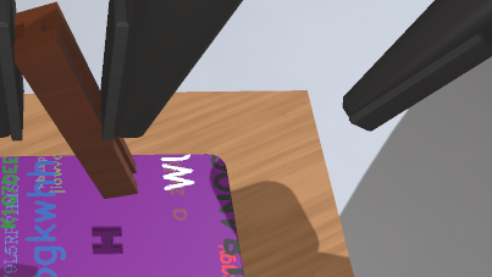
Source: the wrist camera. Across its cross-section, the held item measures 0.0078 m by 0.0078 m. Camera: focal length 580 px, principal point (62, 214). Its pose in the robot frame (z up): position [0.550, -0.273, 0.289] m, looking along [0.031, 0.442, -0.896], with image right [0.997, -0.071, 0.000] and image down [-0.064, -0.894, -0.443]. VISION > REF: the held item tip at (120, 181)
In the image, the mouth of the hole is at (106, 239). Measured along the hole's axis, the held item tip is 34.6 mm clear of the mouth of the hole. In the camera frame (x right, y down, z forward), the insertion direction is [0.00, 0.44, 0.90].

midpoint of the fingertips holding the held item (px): (62, 115)
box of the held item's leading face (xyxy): [103, 164, 137, 198]
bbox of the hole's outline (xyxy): [92, 226, 121, 253]
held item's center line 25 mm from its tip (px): (86, 122)
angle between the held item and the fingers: 20°
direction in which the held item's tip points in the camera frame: [0.34, 0.40, 0.85]
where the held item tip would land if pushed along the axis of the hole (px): (109, 242)

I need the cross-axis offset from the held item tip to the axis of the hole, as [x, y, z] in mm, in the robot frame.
[-0.5, 0.7, 0.0]

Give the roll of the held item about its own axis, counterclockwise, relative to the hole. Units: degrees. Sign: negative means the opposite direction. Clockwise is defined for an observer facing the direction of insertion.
-1

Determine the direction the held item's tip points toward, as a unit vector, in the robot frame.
[0.34, -0.01, -0.94]

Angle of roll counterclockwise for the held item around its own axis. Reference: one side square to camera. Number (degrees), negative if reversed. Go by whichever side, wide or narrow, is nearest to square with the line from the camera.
-23

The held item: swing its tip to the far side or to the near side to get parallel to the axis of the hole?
near side

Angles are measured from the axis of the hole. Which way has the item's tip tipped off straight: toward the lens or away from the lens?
Away from the lens, by 5°.

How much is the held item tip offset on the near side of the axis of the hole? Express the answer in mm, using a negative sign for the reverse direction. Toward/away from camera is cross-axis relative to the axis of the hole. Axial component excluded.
0.6

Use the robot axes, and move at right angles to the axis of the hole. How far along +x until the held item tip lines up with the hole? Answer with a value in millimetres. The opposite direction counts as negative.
-0.5

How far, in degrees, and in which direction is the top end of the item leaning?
19° to the left

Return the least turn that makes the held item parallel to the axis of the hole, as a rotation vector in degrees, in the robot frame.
[1, 20, 0]
